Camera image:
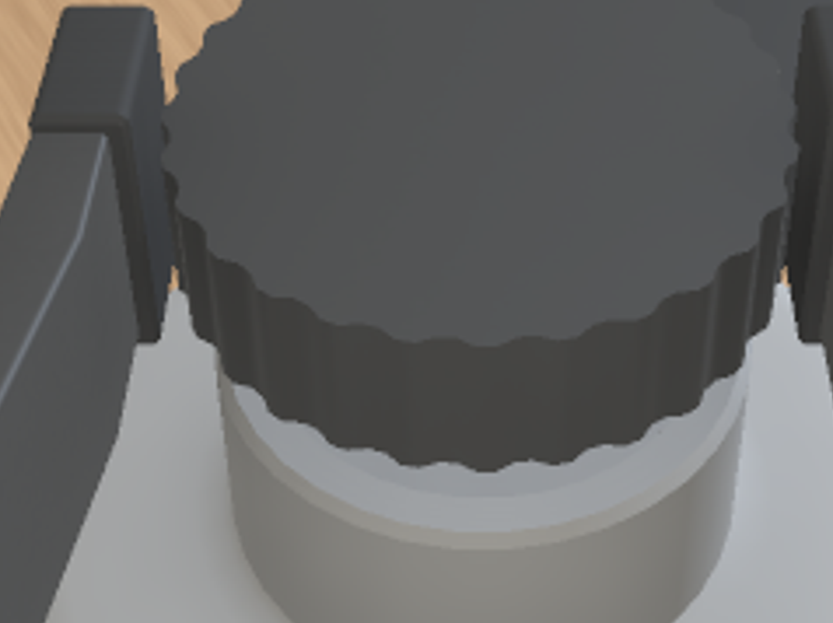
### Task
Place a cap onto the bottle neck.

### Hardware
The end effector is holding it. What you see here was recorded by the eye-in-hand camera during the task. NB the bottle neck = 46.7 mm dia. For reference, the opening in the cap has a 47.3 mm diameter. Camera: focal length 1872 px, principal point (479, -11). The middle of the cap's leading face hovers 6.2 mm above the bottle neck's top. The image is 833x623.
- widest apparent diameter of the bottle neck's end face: 515 px
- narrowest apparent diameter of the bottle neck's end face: 381 px
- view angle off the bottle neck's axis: 43.6°
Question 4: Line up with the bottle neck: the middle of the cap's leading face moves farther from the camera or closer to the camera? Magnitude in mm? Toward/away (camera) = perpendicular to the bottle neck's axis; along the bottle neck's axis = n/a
closer, 4.5 mm
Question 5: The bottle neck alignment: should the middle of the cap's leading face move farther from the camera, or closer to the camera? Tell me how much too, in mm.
closer, 4.5 mm
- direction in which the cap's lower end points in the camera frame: [0.00, 0.80, 0.59]
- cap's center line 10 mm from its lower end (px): (479, 144)
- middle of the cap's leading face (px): (479, 231)
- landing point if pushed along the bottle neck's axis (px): (479, 282)
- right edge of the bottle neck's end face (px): (739, 319)
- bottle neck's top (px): (483, 319)
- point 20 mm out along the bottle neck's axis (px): (483, 146)
